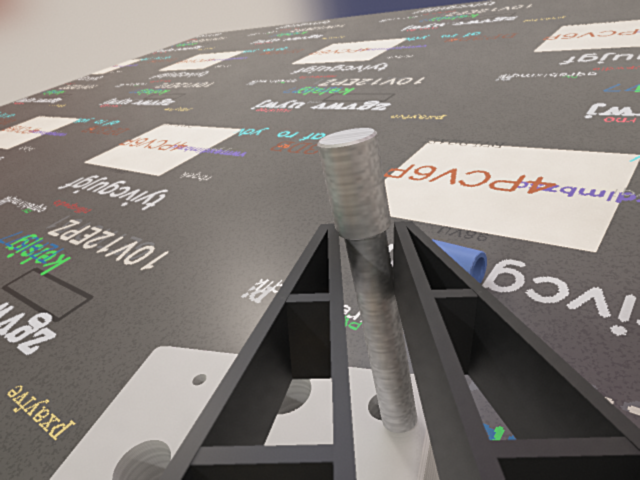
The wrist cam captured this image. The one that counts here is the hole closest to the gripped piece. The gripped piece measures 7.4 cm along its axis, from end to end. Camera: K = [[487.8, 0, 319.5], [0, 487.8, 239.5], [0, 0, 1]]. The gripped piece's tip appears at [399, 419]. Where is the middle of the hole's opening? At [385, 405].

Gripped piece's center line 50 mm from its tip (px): [367, 246]
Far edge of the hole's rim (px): [382, 392]
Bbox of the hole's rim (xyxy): [368, 391, 402, 420]
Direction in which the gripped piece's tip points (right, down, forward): [0.21, 0.89, 0.40]
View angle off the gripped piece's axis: 45°
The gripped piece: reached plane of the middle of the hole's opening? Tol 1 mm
Yes
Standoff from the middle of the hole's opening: 1 mm
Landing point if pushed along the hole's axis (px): [400, 421]
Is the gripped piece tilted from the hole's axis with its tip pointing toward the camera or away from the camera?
Toward
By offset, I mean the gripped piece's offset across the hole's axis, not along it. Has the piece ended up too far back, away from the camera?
No
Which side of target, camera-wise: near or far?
Near.
